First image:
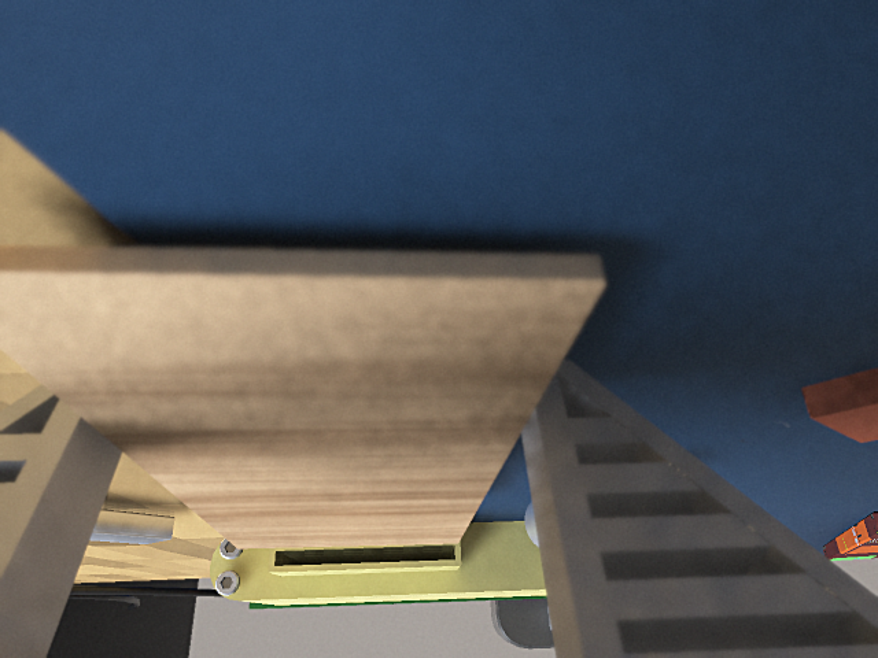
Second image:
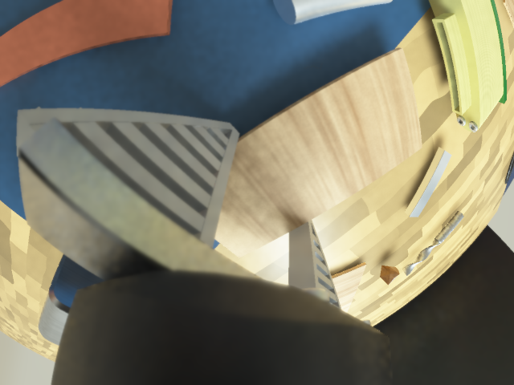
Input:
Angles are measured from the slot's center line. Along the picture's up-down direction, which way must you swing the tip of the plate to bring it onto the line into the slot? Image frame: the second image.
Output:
Upward

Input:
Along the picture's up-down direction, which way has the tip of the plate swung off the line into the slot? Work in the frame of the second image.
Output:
Downward

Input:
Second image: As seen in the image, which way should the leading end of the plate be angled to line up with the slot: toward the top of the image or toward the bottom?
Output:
top
